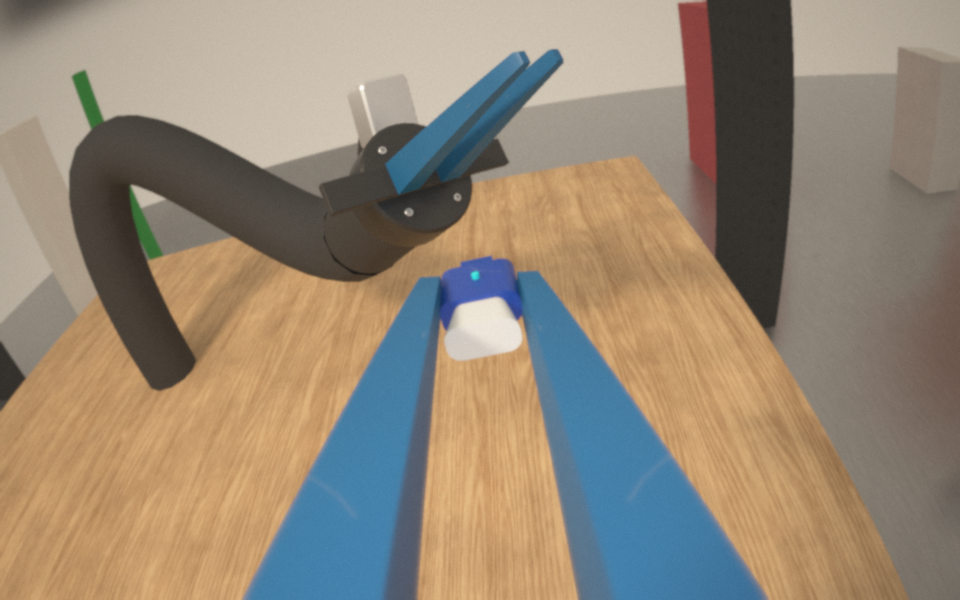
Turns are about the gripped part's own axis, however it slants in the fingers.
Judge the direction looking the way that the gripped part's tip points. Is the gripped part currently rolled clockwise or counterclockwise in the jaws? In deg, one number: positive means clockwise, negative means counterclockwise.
-9.1
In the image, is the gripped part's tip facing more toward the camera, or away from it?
away
